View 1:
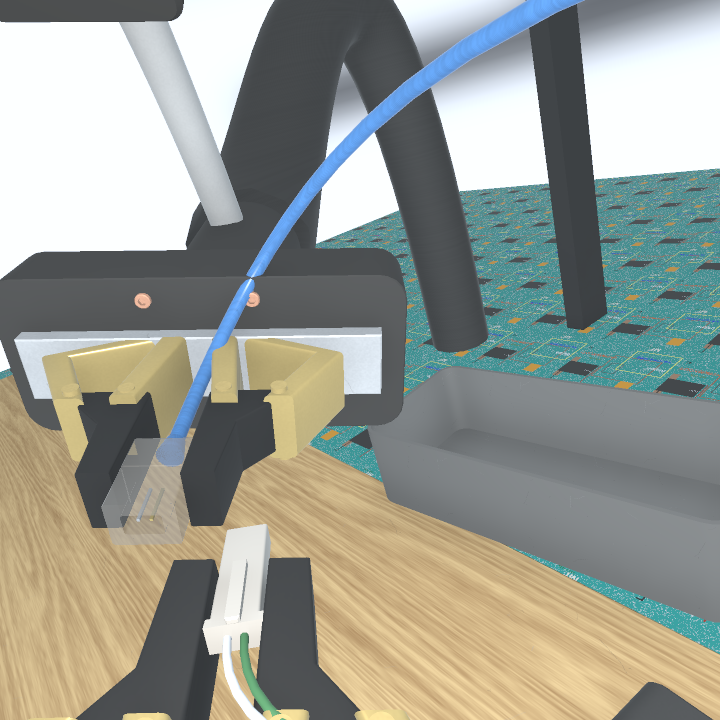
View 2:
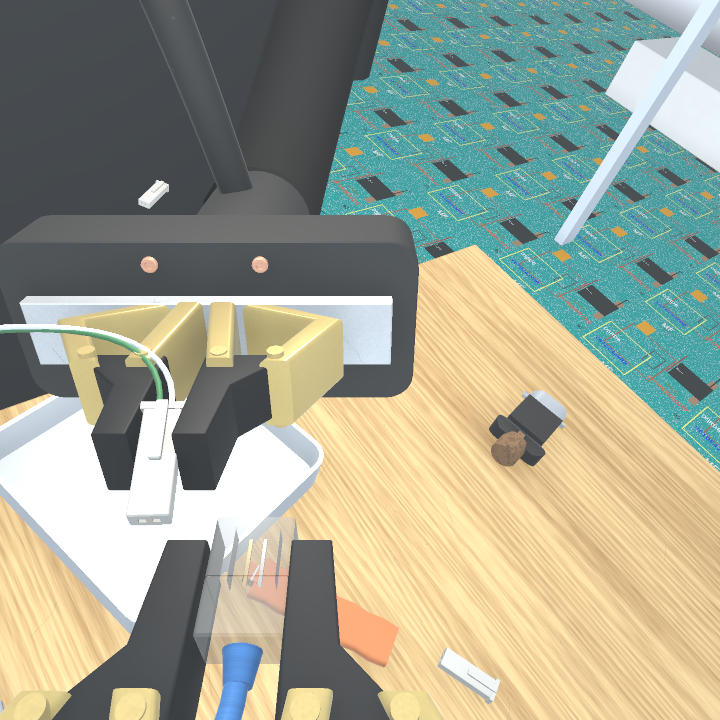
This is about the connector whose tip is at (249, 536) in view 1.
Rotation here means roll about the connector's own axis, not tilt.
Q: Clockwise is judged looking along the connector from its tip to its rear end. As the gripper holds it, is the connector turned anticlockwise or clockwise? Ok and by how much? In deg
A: Clockwise, 6 degrees
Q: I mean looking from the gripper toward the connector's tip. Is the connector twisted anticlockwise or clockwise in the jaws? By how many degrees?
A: Anticlockwise, 6 degrees
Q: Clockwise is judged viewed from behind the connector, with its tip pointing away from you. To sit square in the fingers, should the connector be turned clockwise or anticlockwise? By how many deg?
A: Clockwise, 6 degrees
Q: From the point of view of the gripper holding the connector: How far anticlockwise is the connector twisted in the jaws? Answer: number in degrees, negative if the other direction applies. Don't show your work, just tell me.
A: 6
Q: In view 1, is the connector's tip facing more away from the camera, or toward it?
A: Away
